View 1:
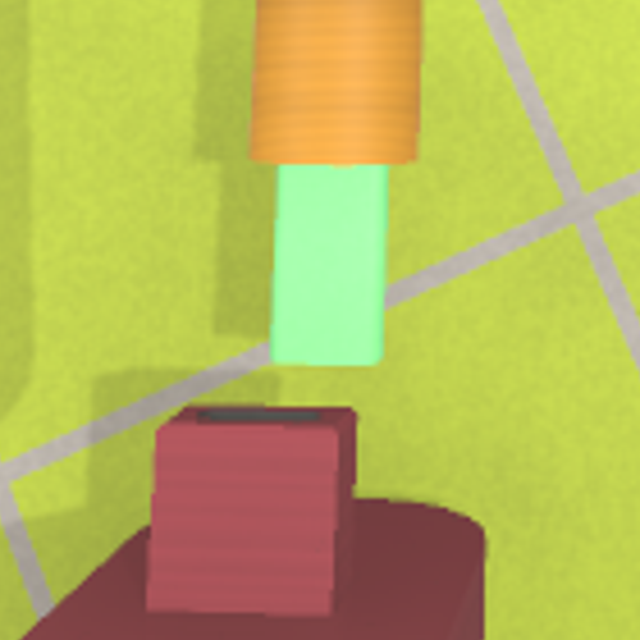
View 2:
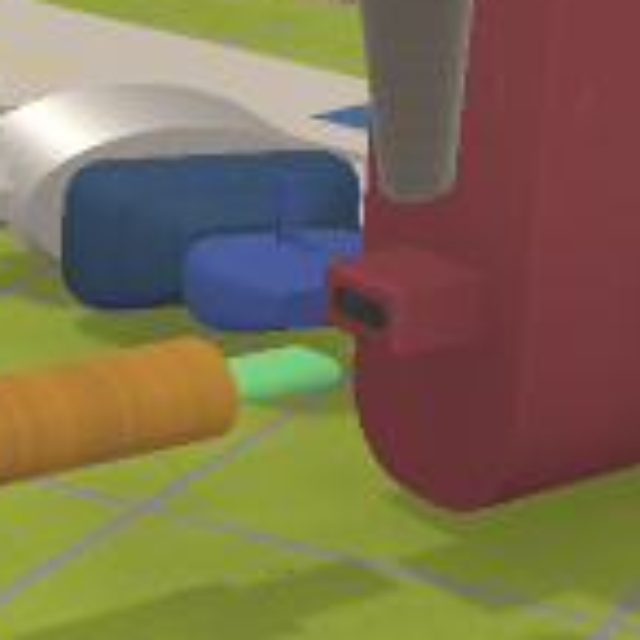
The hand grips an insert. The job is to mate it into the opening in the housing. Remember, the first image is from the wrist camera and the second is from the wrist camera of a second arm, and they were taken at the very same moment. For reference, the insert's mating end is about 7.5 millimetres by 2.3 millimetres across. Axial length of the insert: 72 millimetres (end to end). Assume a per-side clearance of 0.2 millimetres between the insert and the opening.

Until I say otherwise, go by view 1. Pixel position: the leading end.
(326, 361)

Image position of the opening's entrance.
(259, 415)

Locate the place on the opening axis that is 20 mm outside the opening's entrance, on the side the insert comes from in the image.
(274, 90)

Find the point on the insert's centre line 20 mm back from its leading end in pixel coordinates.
(338, 54)

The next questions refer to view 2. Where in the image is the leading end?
(317, 363)

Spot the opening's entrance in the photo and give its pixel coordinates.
(358, 307)

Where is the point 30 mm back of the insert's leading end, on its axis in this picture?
(35, 421)

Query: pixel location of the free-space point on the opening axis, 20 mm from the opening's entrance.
(177, 342)

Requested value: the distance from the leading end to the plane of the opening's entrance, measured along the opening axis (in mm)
2 mm

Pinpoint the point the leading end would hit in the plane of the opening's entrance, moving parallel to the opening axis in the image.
(335, 360)

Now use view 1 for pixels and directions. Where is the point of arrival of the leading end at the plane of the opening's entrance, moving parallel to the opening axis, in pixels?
(324, 395)

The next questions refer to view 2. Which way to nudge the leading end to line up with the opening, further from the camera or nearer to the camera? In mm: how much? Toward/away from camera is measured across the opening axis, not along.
Nearer, 5 mm

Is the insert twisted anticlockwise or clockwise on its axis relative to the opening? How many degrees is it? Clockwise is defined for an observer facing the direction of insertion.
Anticlockwise, 3 deg

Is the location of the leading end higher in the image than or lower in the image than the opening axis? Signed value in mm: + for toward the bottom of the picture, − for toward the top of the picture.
4

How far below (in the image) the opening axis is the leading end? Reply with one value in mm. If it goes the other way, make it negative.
4
